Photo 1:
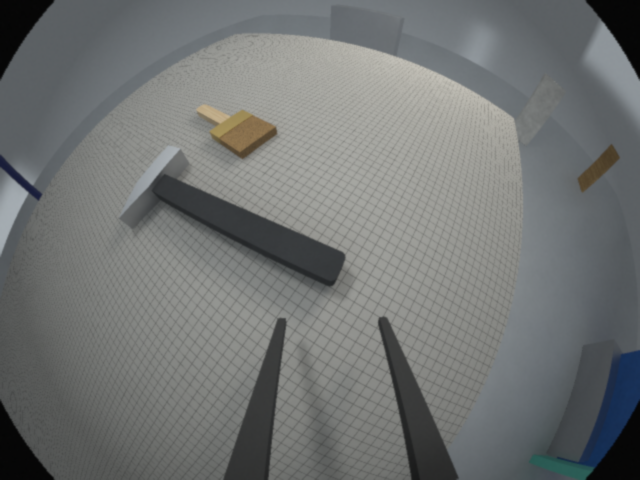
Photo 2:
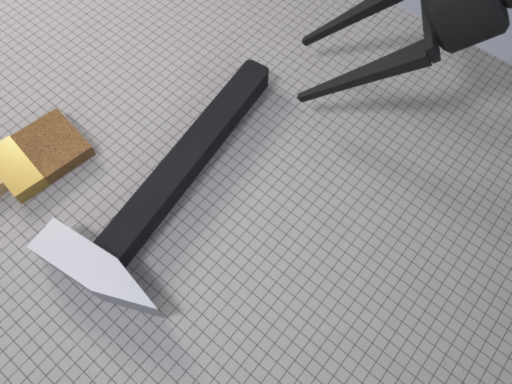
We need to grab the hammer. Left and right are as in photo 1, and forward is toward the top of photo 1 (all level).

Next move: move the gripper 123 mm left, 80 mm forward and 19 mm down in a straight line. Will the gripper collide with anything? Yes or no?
Yes
